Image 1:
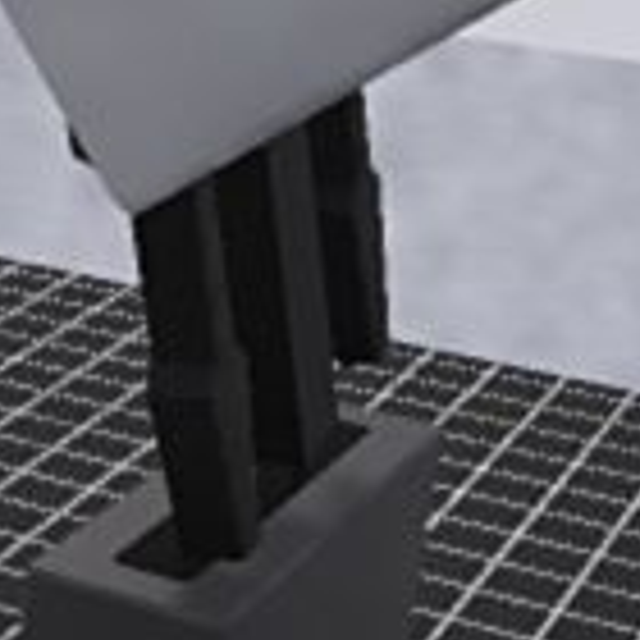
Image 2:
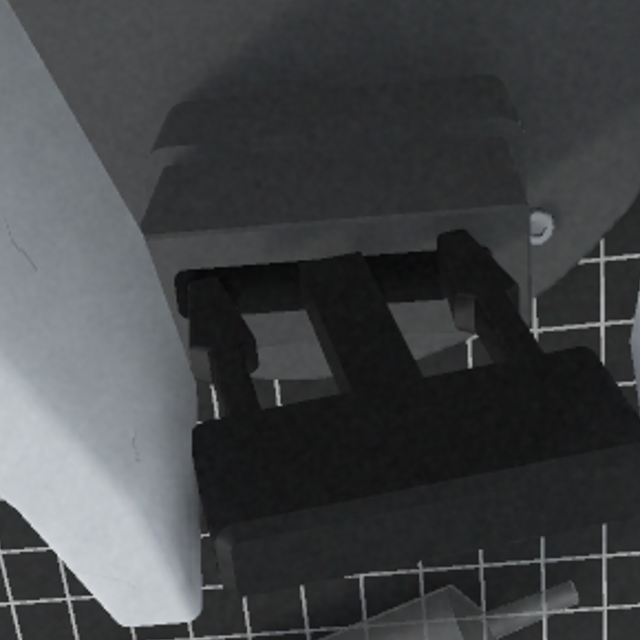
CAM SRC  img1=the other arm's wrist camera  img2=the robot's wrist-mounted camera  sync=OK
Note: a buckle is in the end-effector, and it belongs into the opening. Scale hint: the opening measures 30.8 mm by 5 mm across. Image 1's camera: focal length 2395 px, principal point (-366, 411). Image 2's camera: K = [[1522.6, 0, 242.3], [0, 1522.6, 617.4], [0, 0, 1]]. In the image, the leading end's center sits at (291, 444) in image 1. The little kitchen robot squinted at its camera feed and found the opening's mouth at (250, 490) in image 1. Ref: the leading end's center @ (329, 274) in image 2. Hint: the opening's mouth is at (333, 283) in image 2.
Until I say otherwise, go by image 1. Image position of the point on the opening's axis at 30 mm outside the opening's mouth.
(315, 5)

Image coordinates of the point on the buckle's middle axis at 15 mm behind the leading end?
(262, 218)

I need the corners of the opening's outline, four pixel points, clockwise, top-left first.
(106, 561), (302, 410), (375, 428), (188, 585)

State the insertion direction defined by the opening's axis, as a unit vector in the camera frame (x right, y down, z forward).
[-0.03, 0.93, 0.36]

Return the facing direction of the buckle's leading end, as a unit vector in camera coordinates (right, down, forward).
[0.23, 0.88, 0.42]

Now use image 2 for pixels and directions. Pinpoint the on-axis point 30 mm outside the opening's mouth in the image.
(328, 406)

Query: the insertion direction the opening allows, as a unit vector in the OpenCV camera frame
[0.06, -0.52, 0.85]

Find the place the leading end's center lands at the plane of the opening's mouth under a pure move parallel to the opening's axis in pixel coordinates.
(330, 262)

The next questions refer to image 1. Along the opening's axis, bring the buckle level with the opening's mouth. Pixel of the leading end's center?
(283, 498)

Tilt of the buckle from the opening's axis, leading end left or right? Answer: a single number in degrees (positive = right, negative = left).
13

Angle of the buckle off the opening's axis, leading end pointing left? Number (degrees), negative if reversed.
-13

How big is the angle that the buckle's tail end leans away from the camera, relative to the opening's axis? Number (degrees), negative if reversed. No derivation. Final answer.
-9

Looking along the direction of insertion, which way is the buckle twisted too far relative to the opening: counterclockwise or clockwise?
counterclockwise

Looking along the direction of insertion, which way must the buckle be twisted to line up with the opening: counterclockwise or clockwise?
clockwise

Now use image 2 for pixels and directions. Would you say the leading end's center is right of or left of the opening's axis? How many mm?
left, 0.3 mm

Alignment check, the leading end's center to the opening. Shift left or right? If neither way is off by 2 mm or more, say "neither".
neither
